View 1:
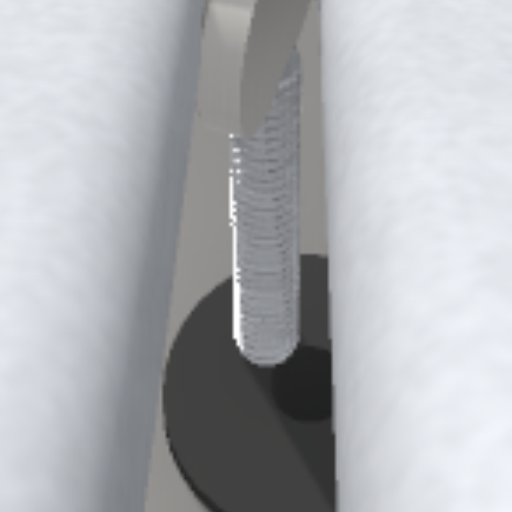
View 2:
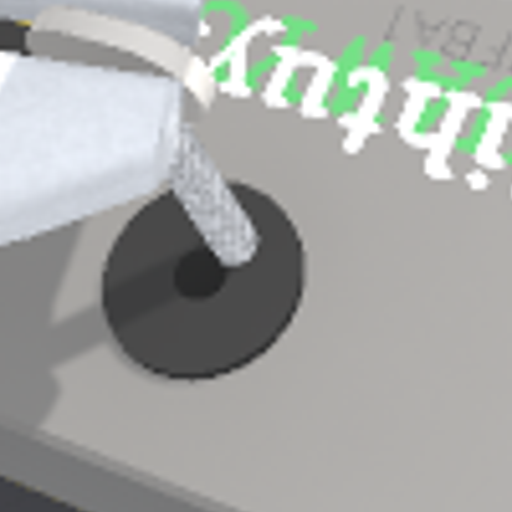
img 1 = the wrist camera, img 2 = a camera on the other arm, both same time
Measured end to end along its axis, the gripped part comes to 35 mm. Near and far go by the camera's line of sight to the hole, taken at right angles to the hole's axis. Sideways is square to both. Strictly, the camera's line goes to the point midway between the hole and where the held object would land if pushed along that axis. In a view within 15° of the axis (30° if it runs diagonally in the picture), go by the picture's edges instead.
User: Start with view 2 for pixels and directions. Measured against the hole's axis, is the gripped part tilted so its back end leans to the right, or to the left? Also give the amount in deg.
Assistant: left, 0.9°
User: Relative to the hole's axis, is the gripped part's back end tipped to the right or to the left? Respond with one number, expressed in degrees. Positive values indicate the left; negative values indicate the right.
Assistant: 0.9
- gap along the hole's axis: 0 mm
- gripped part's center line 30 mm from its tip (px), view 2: [120, 63]
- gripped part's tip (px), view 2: [236, 244]
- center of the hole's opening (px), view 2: [200, 273]
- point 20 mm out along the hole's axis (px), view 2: [127, 160]
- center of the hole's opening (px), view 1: [309, 383]
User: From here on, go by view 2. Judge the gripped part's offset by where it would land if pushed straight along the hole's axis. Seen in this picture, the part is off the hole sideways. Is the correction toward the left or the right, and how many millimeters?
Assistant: Toward the left, 4 mm
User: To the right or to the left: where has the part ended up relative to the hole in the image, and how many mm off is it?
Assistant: To the right, 4 mm
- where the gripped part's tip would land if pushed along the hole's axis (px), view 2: [237, 245]
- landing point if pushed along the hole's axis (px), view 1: [267, 339]
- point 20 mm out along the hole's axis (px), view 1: [312, 163]
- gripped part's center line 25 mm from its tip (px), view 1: [264, 59]
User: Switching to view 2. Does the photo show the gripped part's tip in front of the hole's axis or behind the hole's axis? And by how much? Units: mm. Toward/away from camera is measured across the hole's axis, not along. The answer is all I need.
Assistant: 0 mm
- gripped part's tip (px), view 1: [267, 337]
